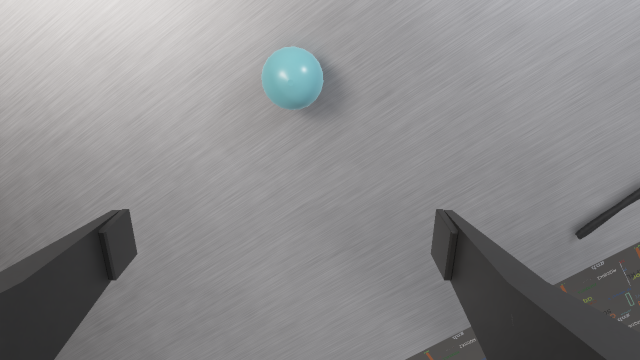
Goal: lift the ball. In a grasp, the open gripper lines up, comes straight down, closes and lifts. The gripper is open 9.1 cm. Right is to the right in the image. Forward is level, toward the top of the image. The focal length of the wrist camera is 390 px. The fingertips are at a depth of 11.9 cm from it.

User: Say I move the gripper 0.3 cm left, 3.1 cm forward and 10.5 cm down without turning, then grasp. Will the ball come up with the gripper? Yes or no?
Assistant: Yes

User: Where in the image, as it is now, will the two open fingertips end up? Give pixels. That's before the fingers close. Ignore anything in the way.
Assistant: [206, 83] and [378, 84]

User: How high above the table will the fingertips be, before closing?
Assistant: 1.9 cm

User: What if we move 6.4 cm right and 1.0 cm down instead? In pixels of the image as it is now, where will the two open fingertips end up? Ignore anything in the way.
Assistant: [341, 215] and [615, 216]

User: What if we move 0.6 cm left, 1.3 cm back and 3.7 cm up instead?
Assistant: [46, 358] and [444, 358]
